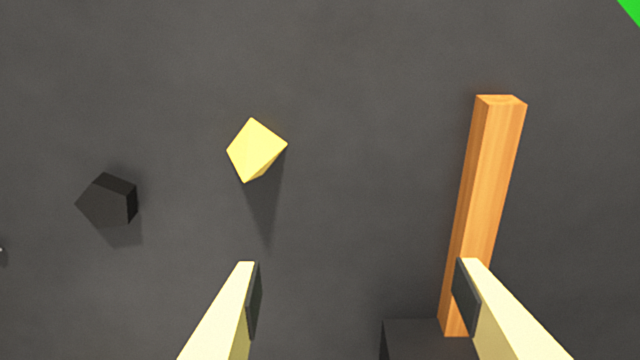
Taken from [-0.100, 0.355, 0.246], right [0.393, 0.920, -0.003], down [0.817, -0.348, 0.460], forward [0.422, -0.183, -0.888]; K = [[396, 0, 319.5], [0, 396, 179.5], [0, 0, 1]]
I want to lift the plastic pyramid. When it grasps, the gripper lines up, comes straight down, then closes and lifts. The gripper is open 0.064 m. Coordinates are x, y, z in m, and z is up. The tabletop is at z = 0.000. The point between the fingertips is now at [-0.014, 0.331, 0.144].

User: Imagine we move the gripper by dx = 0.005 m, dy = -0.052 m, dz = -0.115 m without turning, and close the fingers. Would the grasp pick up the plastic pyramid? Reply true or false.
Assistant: false

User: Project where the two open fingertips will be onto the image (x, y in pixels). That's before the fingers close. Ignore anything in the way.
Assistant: [214, 182] and [317, 180]
